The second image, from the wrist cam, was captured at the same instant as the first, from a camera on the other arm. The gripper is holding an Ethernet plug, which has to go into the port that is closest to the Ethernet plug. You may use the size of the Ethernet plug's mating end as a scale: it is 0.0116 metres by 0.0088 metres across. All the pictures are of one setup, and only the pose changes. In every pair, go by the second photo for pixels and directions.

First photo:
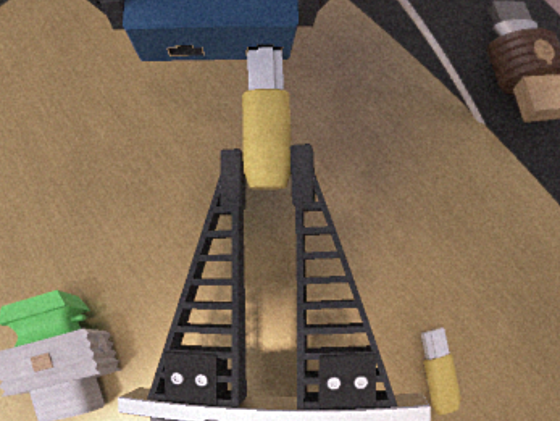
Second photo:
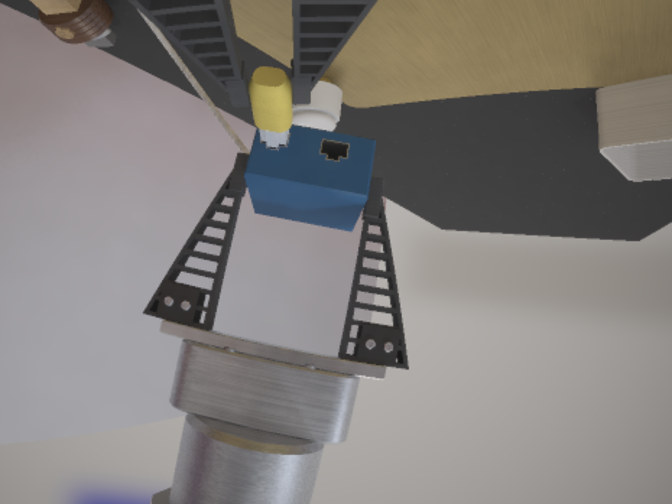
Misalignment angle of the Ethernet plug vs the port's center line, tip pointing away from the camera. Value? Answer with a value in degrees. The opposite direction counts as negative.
0
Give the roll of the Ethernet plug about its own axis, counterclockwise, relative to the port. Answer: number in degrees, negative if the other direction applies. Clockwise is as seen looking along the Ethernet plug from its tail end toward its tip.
0
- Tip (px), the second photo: (275, 136)
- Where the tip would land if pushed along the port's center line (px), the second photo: (275, 137)
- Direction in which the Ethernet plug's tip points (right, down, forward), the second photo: [0.02, 0.32, 0.95]

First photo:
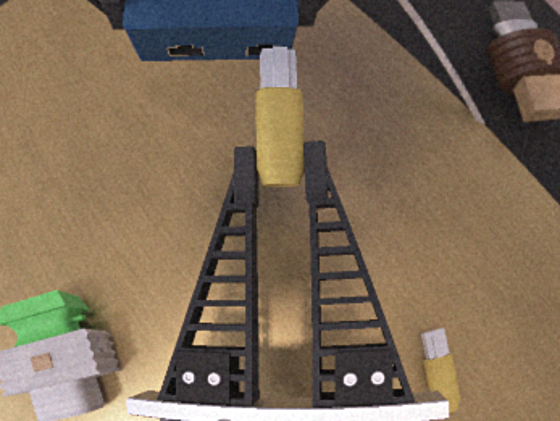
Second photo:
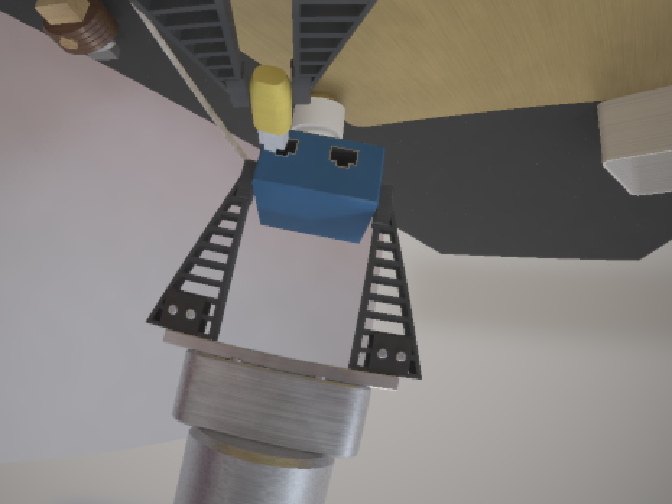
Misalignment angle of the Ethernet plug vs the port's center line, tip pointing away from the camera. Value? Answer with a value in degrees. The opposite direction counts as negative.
0
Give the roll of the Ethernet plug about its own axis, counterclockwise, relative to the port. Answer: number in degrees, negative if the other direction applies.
-7
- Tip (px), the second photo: (274, 141)
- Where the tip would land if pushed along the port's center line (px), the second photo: (274, 141)
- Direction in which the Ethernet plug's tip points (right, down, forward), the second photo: [0.01, 0.38, 0.92]

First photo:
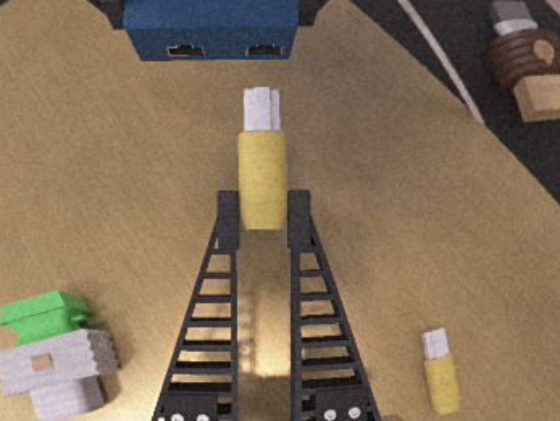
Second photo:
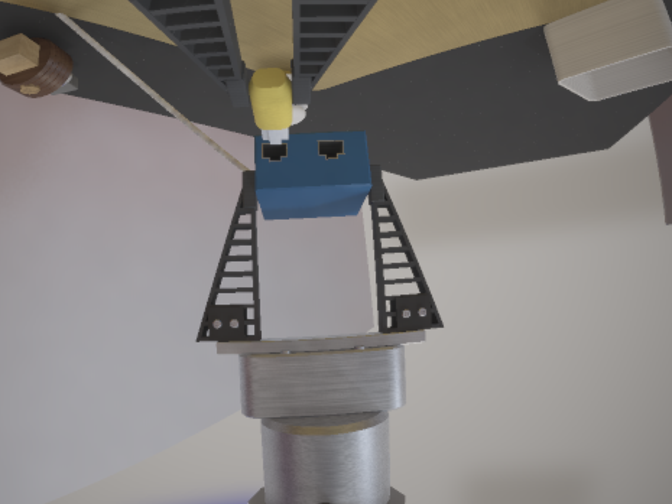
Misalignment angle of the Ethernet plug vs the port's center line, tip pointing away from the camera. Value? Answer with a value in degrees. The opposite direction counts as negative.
0
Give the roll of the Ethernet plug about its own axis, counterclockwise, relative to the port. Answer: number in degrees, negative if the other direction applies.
-1
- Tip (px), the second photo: (275, 133)
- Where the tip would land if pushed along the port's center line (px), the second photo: (277, 146)
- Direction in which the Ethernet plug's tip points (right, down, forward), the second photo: [0.03, 0.28, 0.96]

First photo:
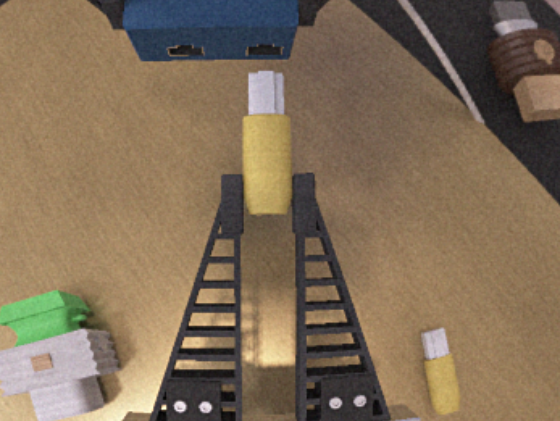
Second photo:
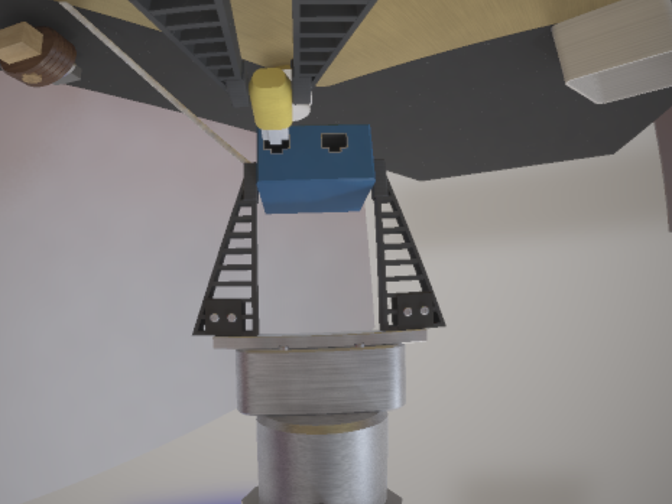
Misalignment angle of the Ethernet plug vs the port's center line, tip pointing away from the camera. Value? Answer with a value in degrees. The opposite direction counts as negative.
0
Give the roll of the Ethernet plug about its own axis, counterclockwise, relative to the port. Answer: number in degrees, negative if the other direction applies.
0
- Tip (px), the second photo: (275, 133)
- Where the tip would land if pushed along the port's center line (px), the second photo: (276, 142)
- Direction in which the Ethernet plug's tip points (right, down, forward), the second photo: [0.03, 0.28, 0.96]

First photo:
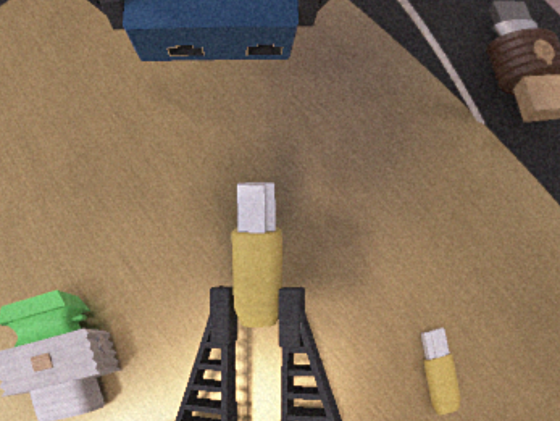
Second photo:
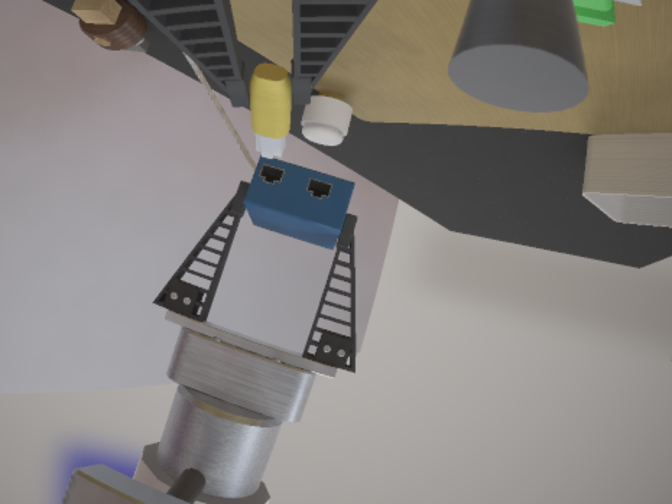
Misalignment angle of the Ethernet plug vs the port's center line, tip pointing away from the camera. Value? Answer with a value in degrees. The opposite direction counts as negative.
-13
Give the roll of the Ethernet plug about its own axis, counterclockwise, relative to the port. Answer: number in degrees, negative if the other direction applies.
1
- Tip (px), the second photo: (270, 148)
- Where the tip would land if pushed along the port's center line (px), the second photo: (276, 182)
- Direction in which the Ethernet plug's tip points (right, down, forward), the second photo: [-0.03, 0.49, 0.87]
